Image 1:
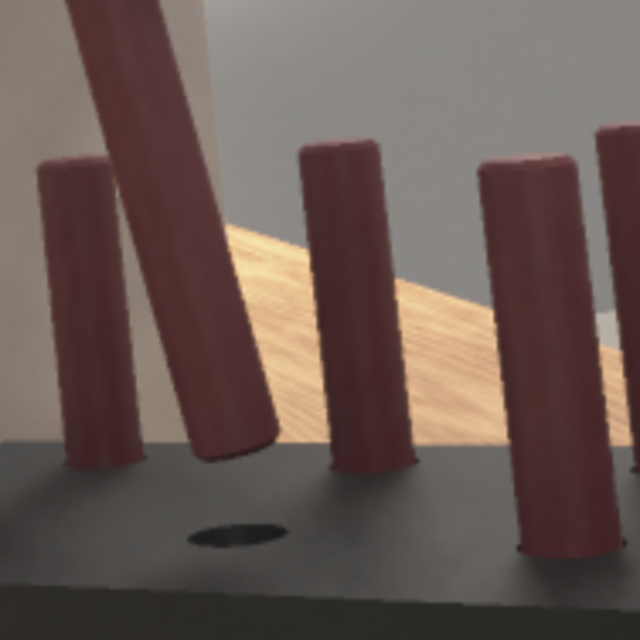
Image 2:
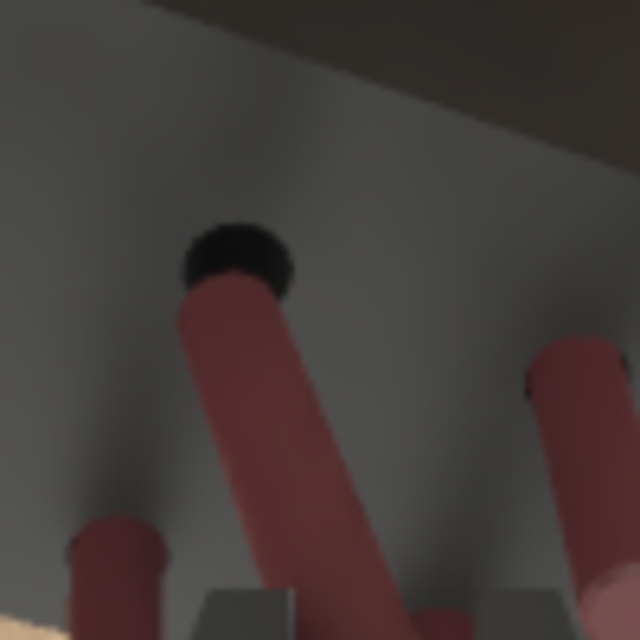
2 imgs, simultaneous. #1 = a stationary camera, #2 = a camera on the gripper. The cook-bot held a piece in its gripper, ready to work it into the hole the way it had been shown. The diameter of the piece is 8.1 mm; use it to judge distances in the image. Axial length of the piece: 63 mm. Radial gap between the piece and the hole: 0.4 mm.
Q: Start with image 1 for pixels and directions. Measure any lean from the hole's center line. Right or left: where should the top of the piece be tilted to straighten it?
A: right
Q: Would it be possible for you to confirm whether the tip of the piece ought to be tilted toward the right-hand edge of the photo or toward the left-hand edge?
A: It ought to be tilted toward the left-hand edge.
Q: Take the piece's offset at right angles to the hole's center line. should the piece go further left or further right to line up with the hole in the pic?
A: further left
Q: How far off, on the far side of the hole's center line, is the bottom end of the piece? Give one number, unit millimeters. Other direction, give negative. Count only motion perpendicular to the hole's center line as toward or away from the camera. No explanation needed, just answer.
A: -0.5
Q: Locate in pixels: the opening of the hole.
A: (237, 535)
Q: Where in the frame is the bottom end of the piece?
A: (239, 449)
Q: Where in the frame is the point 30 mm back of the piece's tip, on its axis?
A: (145, 120)
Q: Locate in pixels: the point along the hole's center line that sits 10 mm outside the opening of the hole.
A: (225, 420)
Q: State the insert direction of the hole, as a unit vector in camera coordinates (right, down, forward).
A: [0.10, 0.99, -0.07]
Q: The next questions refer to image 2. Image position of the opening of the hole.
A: (237, 271)
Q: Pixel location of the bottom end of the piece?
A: (226, 316)
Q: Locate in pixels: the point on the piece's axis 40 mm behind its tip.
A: (339, 616)
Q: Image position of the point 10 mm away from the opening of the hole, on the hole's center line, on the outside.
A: (240, 336)
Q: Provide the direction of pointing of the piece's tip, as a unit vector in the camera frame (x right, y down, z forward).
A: [-0.23, -0.57, 0.79]
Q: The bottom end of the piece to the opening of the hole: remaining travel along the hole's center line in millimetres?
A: 7.5 mm
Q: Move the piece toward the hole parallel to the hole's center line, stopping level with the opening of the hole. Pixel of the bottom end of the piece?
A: (225, 268)
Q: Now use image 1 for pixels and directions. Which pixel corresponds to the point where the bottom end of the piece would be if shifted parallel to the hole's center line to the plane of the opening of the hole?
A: (248, 535)
